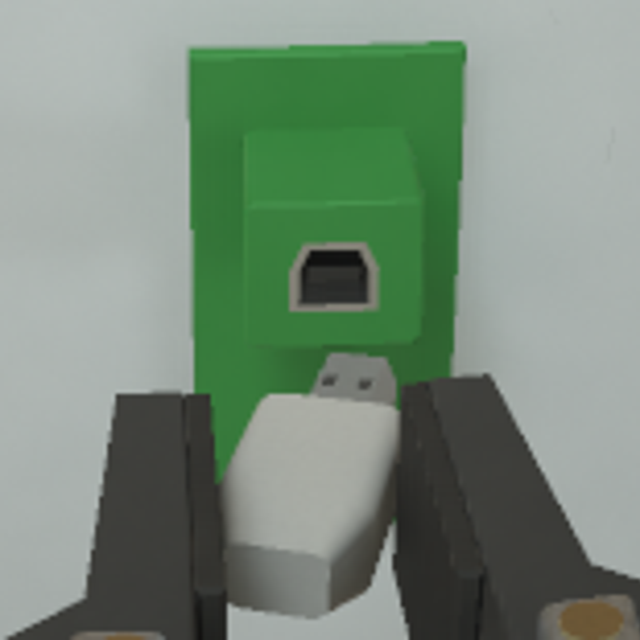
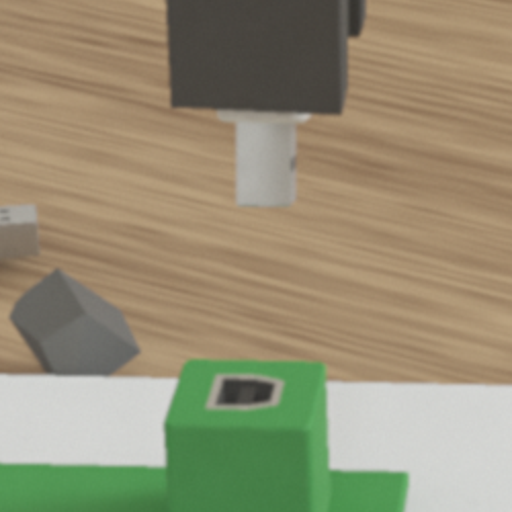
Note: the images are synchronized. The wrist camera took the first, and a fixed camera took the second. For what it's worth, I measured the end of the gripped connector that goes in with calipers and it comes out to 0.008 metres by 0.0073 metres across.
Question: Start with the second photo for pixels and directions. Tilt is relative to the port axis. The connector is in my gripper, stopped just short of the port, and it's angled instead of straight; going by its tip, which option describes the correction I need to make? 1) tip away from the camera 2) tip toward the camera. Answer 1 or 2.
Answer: 1
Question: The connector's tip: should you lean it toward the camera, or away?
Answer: away
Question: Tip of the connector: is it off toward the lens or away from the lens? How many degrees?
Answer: Toward the lens, 15°
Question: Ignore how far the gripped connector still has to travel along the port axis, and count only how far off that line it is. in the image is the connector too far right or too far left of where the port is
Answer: too far right
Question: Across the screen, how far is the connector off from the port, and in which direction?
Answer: 4 mm to the right
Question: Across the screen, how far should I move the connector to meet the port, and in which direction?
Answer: 4 mm to the left
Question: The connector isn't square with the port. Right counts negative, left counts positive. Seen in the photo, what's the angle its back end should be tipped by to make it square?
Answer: 2°
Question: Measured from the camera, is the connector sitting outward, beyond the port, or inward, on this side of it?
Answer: Inward
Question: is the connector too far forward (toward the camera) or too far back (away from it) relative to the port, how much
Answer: too far forward, 1 mm
